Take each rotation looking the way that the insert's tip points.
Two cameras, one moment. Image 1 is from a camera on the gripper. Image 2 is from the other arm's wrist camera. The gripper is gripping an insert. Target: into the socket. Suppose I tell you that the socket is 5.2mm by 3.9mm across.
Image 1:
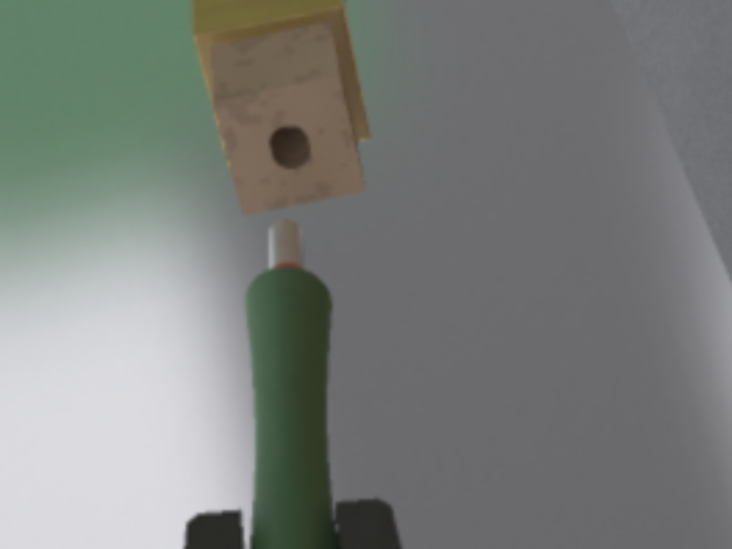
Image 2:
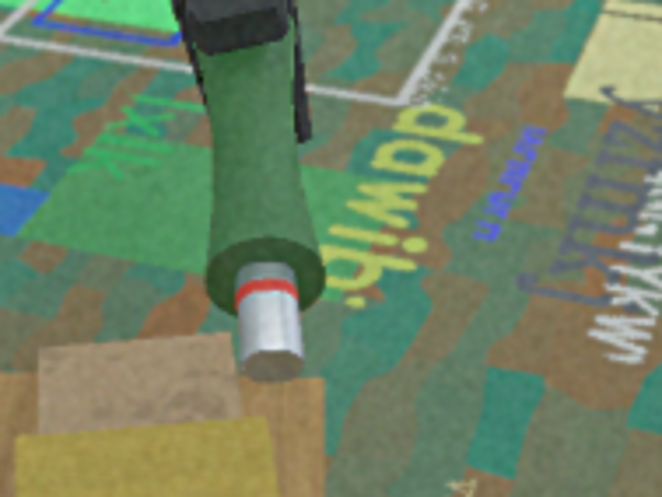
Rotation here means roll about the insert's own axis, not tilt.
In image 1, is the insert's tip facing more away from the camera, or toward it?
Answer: away
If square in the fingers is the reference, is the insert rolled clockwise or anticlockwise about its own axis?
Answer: anticlockwise
